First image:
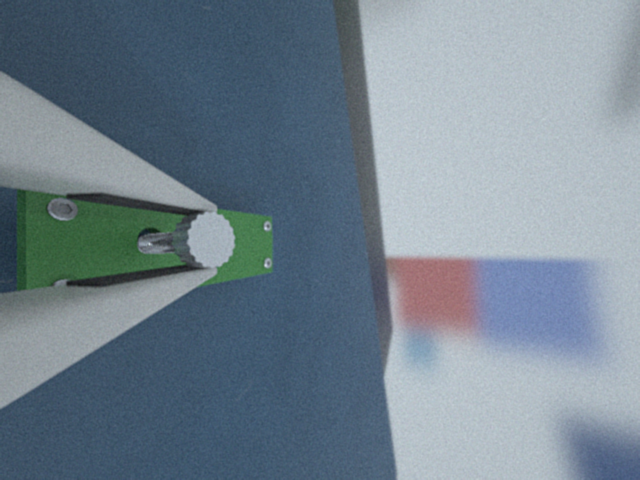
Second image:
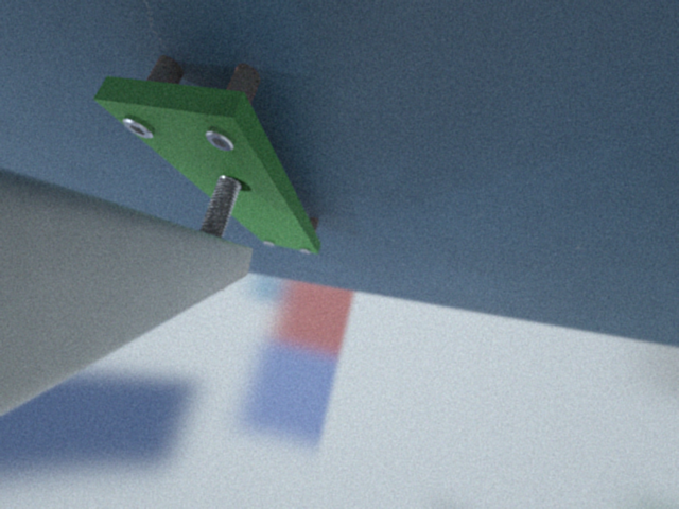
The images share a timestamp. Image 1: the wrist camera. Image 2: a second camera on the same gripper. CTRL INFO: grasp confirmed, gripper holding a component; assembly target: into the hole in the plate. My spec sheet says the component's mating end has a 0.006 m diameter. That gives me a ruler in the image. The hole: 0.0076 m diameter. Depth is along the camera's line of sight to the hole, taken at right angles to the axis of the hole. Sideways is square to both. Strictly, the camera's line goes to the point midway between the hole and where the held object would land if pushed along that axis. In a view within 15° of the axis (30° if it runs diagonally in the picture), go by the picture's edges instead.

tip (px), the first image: [147, 244]
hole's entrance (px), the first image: [151, 239]
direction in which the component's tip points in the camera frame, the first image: [-0.90, 0.05, 0.43]
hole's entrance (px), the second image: [237, 184]
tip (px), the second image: [230, 181]
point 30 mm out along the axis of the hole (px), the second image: [196, 288]
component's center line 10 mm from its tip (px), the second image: [218, 214]
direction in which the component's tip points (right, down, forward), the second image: [0.21, -0.95, 0.25]
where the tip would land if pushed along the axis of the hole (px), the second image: [230, 181]
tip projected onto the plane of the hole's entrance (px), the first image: [147, 244]
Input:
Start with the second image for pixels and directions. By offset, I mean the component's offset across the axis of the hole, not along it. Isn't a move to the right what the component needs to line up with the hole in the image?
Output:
Yes
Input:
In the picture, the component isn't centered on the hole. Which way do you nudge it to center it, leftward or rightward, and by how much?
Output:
Rightward, 2 mm
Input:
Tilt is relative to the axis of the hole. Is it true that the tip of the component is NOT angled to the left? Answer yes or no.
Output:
no
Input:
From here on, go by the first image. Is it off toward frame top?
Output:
No
